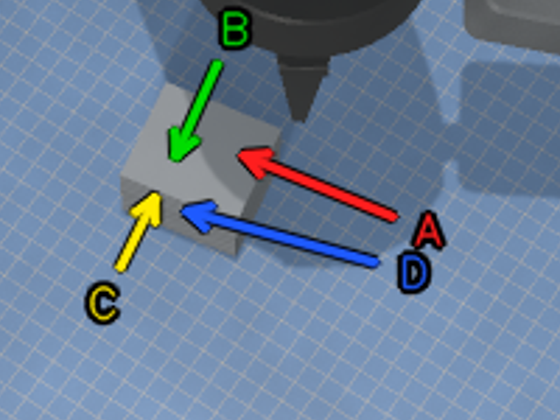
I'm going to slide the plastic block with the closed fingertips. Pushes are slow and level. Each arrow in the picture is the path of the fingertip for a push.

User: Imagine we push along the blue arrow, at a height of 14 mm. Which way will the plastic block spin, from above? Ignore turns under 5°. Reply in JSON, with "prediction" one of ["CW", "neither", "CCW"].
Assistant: {"prediction": "CW"}
